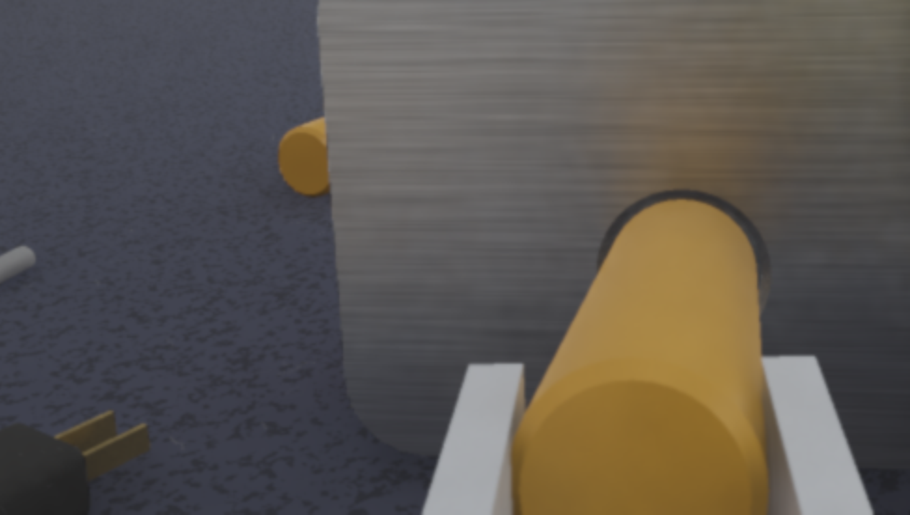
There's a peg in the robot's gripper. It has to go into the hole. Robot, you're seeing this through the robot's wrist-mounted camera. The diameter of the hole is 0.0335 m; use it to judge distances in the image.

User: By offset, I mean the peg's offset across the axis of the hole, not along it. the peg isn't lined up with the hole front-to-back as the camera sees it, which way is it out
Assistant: forward, toward the camera
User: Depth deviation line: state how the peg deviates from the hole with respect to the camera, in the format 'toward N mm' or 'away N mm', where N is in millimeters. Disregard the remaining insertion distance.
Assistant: toward 2.4 mm
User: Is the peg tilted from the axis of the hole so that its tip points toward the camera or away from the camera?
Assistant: away
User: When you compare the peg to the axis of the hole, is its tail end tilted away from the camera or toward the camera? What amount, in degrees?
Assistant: toward, 7.2°
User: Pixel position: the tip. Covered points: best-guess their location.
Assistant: [682, 270]
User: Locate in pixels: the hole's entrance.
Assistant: [683, 273]
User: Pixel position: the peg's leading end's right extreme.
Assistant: [745, 281]
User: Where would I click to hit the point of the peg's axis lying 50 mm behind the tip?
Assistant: [666, 344]
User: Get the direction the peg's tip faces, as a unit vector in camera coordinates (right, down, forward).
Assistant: [0.09, -0.06, 0.99]
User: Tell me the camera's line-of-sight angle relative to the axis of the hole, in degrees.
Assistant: 21.4°
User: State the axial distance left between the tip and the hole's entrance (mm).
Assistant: 4.6 mm
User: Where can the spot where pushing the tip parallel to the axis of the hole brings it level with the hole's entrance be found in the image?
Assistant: [683, 263]
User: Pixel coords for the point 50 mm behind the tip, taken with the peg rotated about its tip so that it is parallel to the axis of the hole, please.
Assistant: [665, 380]
